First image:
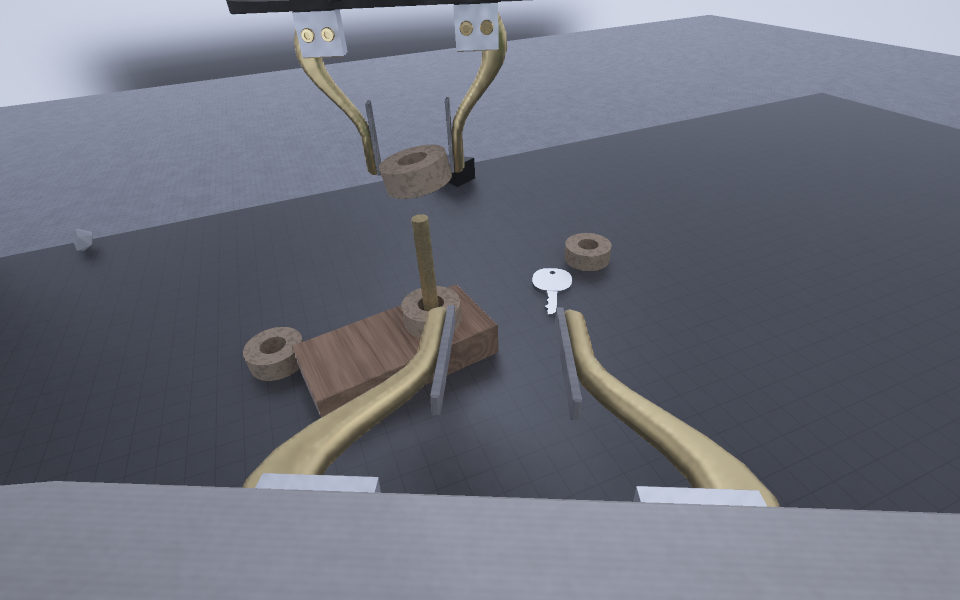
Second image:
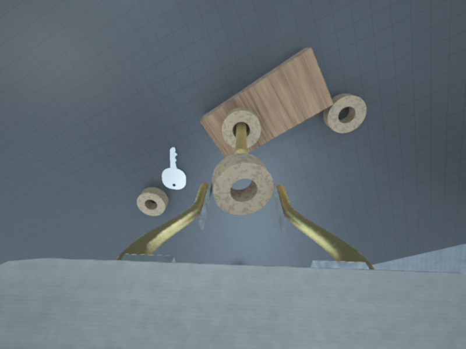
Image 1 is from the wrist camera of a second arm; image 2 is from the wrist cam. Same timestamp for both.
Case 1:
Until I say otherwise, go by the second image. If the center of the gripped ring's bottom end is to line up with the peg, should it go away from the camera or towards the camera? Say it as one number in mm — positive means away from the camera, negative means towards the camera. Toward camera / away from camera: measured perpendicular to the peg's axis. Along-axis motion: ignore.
-9
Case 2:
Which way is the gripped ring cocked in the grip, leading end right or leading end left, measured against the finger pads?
left
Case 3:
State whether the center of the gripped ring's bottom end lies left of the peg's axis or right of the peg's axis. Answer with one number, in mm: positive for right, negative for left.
-1
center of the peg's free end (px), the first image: (419, 218)
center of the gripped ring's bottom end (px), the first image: (419, 183)
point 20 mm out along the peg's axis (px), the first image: (414, 178)
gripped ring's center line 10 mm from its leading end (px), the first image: (413, 163)
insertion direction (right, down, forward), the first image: [0.04, 0.80, 0.60]
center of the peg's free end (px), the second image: (241, 155)
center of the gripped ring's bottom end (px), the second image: (239, 179)
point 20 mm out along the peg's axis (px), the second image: (241, 170)
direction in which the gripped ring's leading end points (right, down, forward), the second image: [-0.13, -0.49, 0.86]
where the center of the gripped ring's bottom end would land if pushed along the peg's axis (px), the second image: (240, 168)
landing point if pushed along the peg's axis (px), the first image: (422, 209)
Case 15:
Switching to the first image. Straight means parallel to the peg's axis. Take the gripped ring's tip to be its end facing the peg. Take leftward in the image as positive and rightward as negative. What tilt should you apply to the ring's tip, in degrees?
10°
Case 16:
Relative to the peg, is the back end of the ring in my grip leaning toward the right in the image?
No
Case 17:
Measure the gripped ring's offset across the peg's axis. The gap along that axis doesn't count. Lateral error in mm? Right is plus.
2 mm
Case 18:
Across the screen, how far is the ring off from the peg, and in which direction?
2 mm to the right
